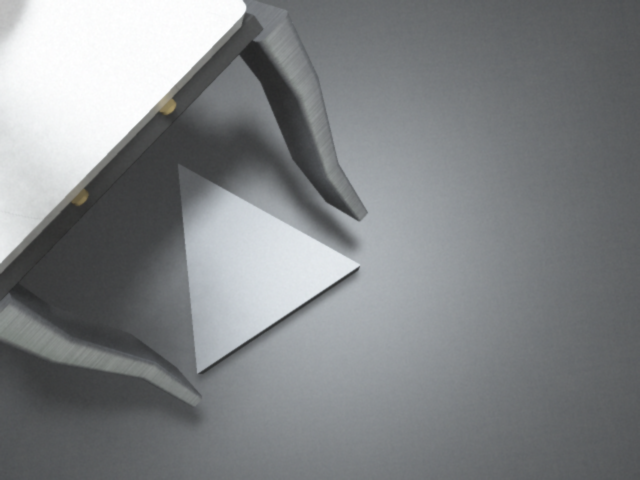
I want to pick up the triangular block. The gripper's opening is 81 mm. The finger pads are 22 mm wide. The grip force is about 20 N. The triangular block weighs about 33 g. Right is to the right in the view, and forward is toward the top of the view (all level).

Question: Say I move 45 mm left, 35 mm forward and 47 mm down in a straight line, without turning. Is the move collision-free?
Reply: No.
